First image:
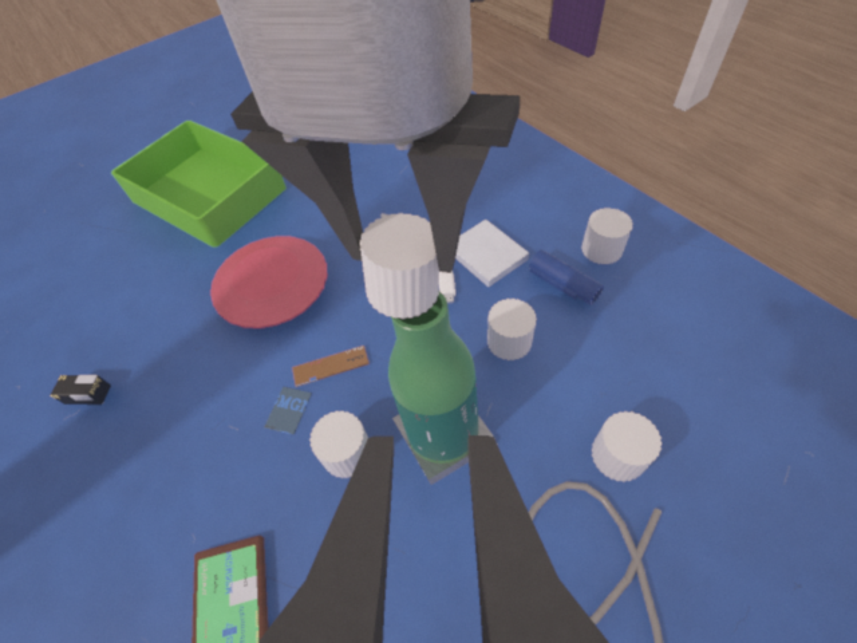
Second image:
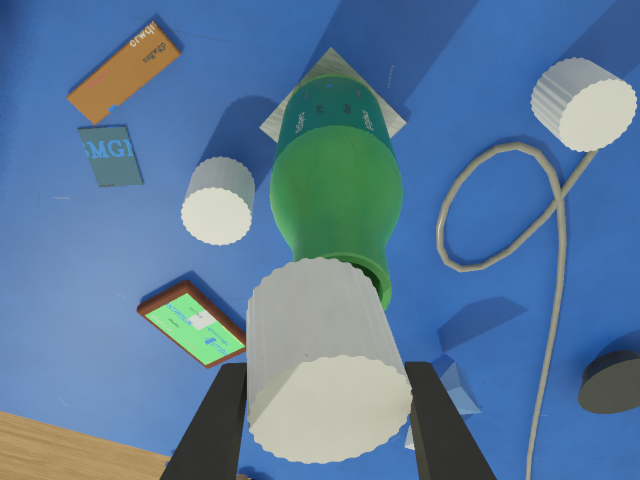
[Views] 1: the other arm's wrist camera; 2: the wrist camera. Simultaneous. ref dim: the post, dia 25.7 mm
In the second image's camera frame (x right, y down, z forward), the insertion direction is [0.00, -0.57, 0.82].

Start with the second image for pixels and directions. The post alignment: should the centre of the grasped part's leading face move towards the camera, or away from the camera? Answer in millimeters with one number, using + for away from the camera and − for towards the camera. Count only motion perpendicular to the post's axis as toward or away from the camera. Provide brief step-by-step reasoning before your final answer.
The second image: leading end at (313, 311), post at (340, 295)
The first image: leading end at (402, 289), post at (418, 306)
Let g be the gap along the axis, d the offset away from the second image's camera, and s the offset to the right in the second image
s ≈ -6.7 mm
In the second image it looks 3.4 mm out along the axis: 0.64 g + 0.76 d + 0.03 s = 3.4
In the first image it looks 8.5 mm out along the axis: 0.65 g - 0.68 d - 0.33 s = 8.5
Solving: g = 7.8 mm, d = -1.8 mm
Answer: +1.8
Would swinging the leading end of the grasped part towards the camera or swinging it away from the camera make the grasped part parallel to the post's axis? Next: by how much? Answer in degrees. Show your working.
If it were straight, the grasped part would be seen about 42° from end-on
It's seen about 42° from end-on
Its back end leans 42 - 42 = 0°
Answer: 0°
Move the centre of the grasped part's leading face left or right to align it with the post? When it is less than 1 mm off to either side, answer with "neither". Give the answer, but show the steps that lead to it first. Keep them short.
Leading end at (313, 311), post at (340, 295)
Gap along the axis ≈ 7.8 mm
Pushed straight on, it lands at (313, 290)
Its miss has a component of 27.0 px left
Scale that way ≈ 4.0 px/mm
Offset = 27.0 / 4.0 = 6.8 mm
Answer: Right
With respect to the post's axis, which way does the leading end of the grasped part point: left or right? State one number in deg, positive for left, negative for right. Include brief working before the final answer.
Leading end at (313, 311)
20 mm back along its center line: (325, 377)
If it were straight, that would be at (311, 378)
The difference has a component of 13.6 px right
At about 4.98 px/mm, that's 13.6 / 4.98 = 2.7 mm
Its back end leans asin(2.7 / 20) = 8° that way, so its leading end points left
Answer: +8
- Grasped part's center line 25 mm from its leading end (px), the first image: (401, 248)
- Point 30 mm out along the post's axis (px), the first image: (408, 257)
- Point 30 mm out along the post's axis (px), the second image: (345, 392)
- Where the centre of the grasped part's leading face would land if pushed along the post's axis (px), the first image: (405, 301)
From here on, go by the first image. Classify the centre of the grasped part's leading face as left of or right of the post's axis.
Left
